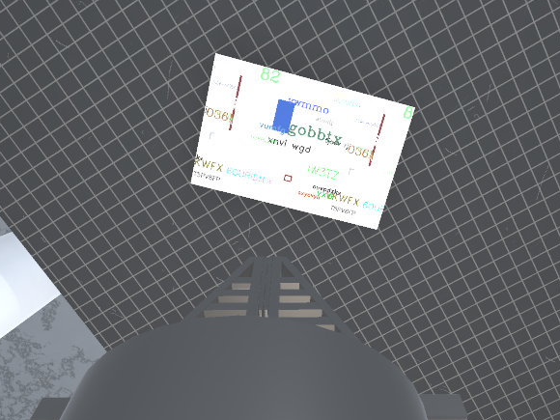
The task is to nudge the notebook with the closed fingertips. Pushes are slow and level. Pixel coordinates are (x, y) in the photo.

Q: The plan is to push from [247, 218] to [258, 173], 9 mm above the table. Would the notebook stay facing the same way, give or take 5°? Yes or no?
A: No
